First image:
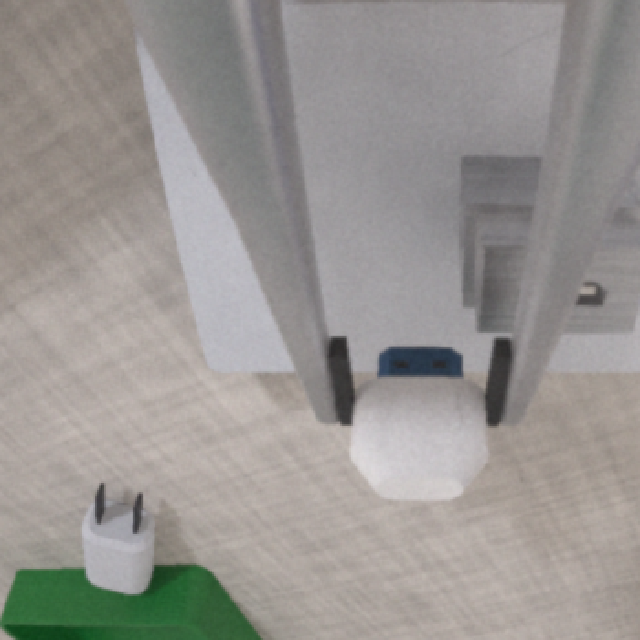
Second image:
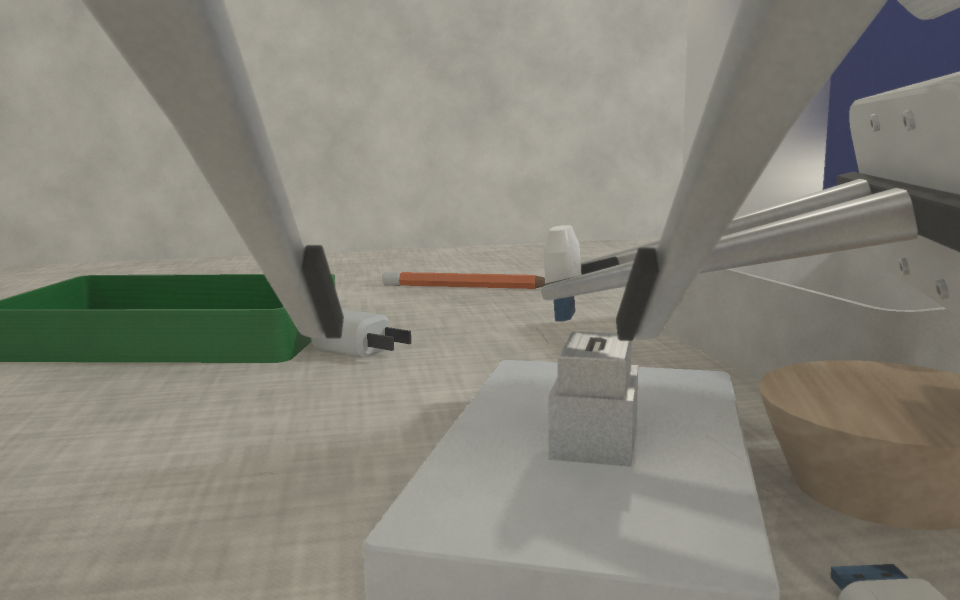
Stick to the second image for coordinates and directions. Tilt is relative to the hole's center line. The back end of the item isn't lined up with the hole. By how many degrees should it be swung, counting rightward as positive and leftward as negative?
+4°
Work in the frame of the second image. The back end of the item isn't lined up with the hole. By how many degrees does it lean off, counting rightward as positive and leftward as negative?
-4°
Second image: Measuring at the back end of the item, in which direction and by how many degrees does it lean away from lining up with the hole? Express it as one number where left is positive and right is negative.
+4°
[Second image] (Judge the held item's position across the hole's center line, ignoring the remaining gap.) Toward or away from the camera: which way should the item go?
Toward the camera
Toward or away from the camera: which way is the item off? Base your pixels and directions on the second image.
Away from the camera
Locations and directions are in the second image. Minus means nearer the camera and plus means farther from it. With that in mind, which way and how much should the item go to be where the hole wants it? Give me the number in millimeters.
-24 mm
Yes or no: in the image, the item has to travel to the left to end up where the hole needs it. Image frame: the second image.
No
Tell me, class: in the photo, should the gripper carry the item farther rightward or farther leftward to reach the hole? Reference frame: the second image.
It should carry it farther rightward.
